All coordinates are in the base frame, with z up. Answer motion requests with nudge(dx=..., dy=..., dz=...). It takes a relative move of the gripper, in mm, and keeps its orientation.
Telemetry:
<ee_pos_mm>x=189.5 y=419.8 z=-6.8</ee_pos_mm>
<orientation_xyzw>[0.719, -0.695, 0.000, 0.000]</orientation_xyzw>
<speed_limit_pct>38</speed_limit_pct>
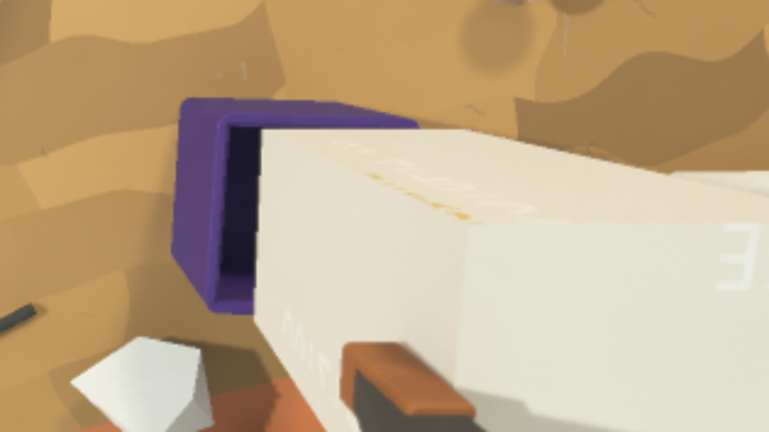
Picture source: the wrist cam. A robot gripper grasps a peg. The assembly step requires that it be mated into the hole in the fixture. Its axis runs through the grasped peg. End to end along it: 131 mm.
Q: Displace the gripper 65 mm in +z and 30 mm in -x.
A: nudge(dx=-30.0, dy=0.0, dz=65.0)
